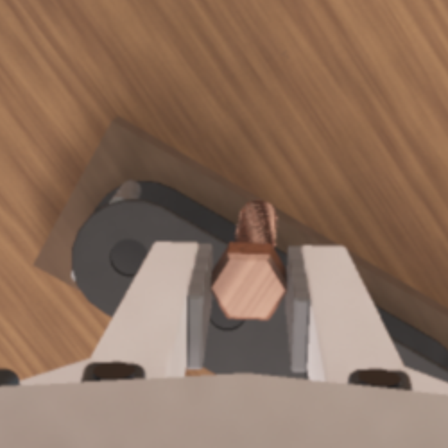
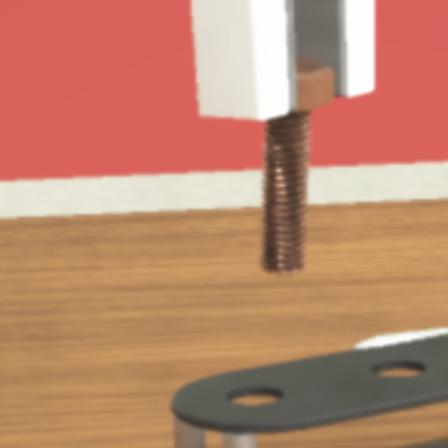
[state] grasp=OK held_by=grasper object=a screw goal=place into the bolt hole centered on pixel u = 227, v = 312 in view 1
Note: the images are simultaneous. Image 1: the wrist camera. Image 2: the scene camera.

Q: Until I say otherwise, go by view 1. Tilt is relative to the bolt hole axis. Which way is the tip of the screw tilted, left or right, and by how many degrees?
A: Right, 3 degrees
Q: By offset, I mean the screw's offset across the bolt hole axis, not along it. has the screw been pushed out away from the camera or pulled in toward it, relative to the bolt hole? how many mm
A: pulled in toward the camera, 27 mm
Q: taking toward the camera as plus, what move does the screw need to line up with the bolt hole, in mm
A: -27 mm
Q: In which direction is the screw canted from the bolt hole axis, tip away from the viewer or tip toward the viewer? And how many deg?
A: 7 deg toward
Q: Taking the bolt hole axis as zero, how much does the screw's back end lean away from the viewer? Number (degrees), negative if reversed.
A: 7
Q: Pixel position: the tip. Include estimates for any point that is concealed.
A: (258, 216)
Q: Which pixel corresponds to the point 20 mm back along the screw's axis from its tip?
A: (252, 255)
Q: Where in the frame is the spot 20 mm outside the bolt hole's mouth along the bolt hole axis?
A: (224, 346)
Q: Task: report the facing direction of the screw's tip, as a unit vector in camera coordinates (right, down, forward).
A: [0.07, -0.39, 0.92]
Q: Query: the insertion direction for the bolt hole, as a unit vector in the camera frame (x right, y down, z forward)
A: [0.01, -0.28, 0.96]
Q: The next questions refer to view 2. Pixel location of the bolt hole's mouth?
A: (399, 368)
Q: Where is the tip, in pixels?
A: (281, 267)
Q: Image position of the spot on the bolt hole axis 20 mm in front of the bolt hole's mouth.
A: (397, 246)
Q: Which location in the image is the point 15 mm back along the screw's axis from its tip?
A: (285, 181)
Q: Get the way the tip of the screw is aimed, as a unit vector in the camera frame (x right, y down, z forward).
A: [-0.04, 0.90, 0.44]
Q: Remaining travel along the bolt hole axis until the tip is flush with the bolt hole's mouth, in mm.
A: 12 mm
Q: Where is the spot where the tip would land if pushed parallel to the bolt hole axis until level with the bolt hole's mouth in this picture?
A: (284, 339)
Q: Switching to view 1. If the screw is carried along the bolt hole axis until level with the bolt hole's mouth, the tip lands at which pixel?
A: (258, 203)
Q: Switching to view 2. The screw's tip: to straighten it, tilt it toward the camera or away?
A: Toward, by 6°.
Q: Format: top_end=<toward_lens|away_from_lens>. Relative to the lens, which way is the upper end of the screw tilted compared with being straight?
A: top_end=toward_lens
